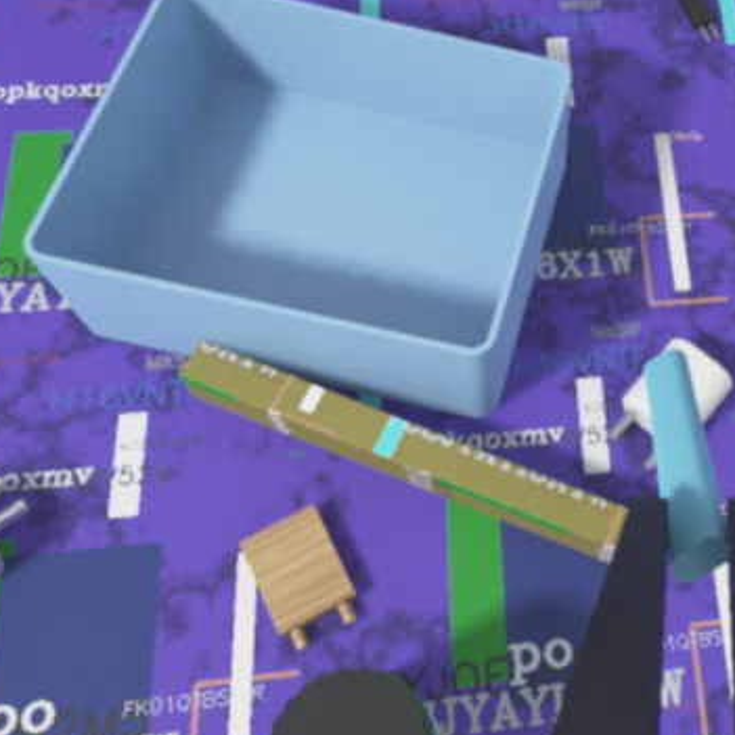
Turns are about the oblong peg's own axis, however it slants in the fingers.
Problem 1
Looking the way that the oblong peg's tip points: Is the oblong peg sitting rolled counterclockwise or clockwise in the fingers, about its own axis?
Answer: counterclockwise
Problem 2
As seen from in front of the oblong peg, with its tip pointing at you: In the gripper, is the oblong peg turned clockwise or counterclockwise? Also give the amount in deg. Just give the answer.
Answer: clockwise, 31°
